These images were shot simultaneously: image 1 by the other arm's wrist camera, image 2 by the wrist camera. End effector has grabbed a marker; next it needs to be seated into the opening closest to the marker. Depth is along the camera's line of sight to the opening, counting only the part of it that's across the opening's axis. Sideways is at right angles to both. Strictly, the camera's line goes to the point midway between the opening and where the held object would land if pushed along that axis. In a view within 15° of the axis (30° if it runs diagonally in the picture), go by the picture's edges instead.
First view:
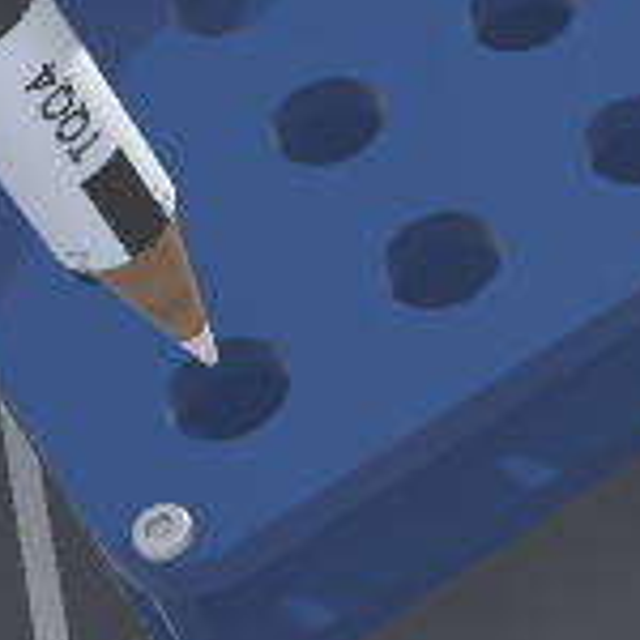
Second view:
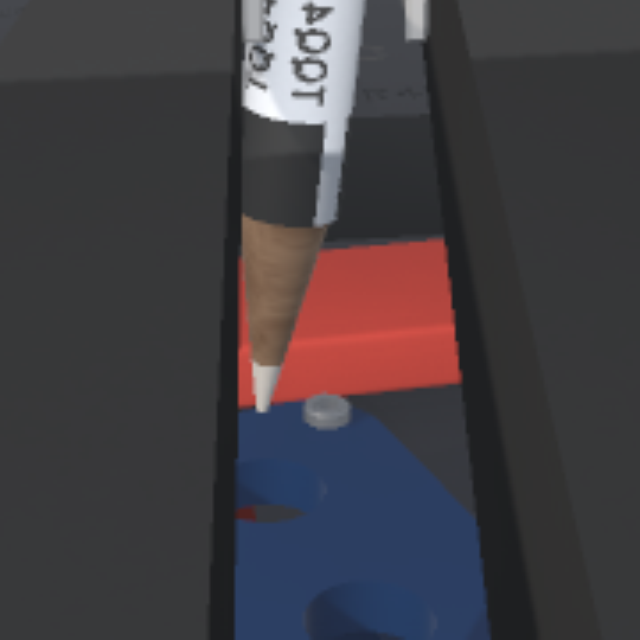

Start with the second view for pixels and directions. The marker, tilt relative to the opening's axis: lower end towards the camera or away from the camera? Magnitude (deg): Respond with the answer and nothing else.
0.1° away
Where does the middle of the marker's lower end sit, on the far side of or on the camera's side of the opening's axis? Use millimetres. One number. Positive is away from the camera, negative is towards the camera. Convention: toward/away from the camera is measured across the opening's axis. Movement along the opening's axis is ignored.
2.5
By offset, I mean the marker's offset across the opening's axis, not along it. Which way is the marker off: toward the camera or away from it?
Away from the camera, 2.5 mm.
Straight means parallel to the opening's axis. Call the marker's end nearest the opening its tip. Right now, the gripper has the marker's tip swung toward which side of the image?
Left
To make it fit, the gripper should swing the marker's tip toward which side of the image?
Right
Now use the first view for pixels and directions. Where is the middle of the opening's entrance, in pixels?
(227, 388)
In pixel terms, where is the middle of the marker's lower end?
(211, 360)
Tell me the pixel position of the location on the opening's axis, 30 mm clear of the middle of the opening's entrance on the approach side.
(144, 209)
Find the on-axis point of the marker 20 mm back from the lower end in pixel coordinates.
(132, 245)
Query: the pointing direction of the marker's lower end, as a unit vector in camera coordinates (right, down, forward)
[0.19, 0.65, 0.73]
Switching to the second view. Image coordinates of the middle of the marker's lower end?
(262, 409)
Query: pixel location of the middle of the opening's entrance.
(267, 489)
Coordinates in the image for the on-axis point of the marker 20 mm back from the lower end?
(280, 243)
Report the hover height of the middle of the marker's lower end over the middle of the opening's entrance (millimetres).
8.4
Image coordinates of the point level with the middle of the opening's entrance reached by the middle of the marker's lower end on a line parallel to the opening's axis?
(262, 477)
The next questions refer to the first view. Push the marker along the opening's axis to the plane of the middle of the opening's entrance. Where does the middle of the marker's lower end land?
(233, 407)
